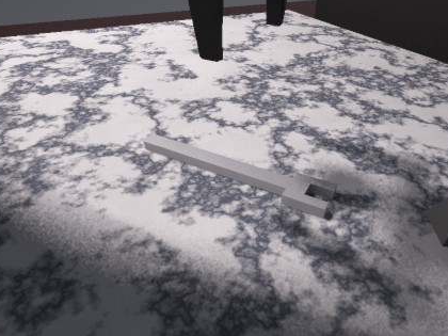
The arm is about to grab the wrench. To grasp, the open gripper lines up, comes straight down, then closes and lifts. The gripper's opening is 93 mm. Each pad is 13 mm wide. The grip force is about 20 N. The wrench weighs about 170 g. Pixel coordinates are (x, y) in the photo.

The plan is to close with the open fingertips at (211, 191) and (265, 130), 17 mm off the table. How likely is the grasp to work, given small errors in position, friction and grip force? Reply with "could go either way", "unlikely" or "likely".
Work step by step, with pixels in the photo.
Way in: clear.
Between the pads: nothing. They close 8 mm short of it.
Answer: unlikely
